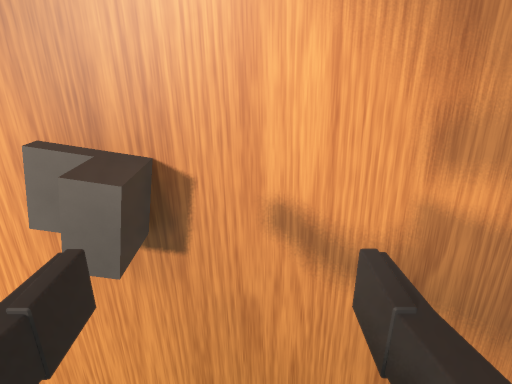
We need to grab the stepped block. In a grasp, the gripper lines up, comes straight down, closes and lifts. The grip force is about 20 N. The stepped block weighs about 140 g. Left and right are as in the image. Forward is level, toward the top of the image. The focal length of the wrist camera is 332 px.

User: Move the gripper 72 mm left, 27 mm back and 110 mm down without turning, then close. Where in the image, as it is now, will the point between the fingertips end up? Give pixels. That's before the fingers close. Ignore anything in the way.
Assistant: [130, 214]

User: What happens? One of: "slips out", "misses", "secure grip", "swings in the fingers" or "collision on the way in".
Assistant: secure grip

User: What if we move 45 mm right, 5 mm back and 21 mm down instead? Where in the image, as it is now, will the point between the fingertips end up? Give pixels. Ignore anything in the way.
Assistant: [341, 257]

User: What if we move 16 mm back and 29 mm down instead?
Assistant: [229, 268]

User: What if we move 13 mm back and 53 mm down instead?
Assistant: [233, 236]

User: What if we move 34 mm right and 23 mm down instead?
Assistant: [315, 243]
